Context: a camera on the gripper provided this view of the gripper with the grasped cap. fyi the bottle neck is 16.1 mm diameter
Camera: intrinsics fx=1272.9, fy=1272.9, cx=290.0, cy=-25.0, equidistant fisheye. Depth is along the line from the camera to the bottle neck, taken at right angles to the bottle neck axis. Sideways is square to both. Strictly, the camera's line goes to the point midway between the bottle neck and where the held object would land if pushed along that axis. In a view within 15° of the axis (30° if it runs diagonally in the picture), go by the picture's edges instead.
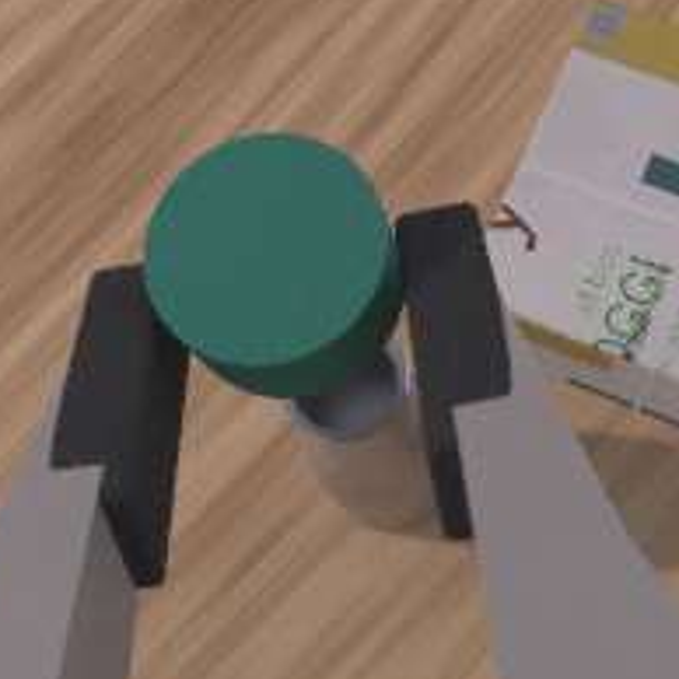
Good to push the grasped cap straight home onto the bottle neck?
Yes. It's lined up and straight, so guide it straight on.
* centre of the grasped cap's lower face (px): (291, 289)
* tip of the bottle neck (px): (343, 379)
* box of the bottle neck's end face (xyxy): [278, 317, 409, 443]
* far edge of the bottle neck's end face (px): (313, 326)
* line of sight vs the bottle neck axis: 16°
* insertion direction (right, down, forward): [0.17, 0.53, 0.83]
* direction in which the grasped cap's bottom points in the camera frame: [0.21, 0.54, 0.82]
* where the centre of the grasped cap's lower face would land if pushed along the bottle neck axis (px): (344, 382)
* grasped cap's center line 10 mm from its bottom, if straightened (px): (272, 254)
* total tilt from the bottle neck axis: 2°
